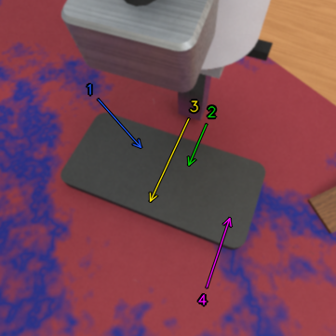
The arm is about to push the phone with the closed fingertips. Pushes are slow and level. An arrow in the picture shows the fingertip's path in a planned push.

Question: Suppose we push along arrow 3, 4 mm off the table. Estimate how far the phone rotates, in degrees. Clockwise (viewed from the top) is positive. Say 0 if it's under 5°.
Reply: 0
